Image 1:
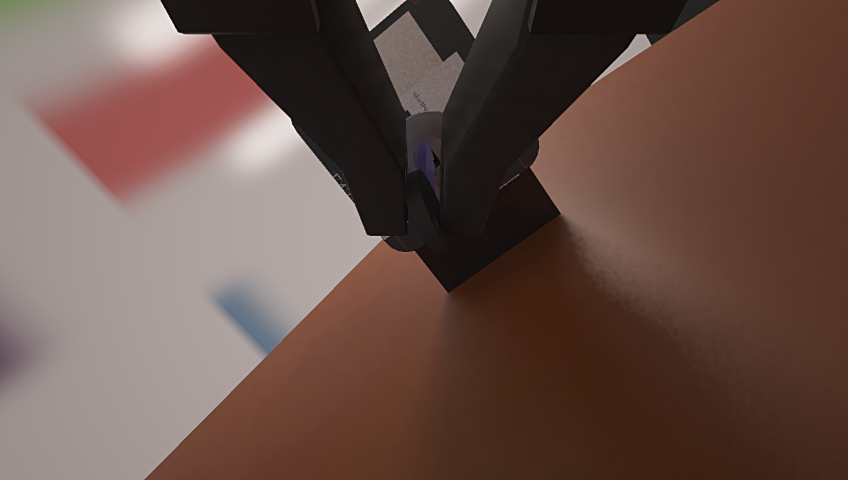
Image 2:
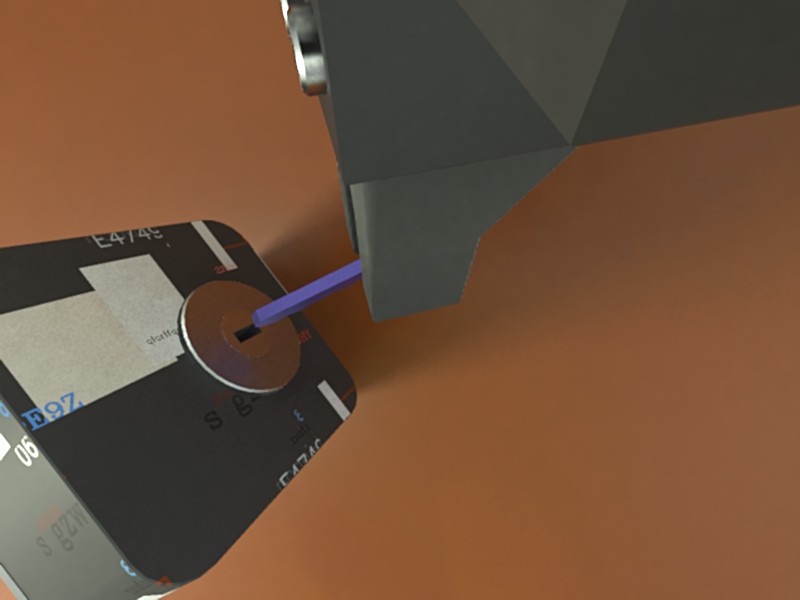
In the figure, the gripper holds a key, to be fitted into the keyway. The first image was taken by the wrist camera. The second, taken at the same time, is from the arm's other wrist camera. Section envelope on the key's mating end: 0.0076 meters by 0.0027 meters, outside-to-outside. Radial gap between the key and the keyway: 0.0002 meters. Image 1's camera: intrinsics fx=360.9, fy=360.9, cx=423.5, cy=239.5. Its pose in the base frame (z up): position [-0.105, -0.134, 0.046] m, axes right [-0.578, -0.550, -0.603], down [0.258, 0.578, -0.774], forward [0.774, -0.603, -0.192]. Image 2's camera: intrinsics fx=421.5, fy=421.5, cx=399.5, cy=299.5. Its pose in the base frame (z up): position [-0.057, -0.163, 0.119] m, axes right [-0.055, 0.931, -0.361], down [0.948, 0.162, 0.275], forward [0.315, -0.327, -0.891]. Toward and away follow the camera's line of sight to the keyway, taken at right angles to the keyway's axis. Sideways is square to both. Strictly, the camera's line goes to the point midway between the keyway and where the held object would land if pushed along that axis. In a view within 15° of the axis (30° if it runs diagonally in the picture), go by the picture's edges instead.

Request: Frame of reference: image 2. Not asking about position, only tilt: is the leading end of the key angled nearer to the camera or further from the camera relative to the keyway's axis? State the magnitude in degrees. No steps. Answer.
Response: Nearer, 13 degrees
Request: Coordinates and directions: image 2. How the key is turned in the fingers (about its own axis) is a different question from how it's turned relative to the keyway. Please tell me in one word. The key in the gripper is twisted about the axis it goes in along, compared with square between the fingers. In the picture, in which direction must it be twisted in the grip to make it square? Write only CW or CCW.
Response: CW
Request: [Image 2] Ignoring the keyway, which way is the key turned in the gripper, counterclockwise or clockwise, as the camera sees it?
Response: It's turned counterclockwise in the gripper.
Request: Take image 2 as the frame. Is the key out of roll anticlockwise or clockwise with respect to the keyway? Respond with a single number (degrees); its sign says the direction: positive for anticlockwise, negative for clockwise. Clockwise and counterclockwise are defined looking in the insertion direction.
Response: -13
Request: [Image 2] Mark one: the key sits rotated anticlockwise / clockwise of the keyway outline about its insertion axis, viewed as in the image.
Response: clockwise
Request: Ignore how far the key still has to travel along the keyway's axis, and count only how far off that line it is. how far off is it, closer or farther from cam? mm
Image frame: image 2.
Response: closer, 3.1 mm
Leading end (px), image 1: (426, 149)
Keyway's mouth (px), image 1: (431, 156)
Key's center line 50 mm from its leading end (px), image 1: (428, 229)
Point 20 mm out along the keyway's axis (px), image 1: (434, 157)
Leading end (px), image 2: (256, 321)
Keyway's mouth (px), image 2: (248, 332)
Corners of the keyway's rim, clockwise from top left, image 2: (232, 333), (255, 322), (262, 331), (240, 343)
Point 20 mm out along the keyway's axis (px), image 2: (296, 286)
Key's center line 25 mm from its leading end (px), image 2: (350, 275)
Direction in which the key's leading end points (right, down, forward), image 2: [-0.89, 0.41, 0.18]
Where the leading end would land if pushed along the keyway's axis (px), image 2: (239, 337)
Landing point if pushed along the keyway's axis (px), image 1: (426, 149)
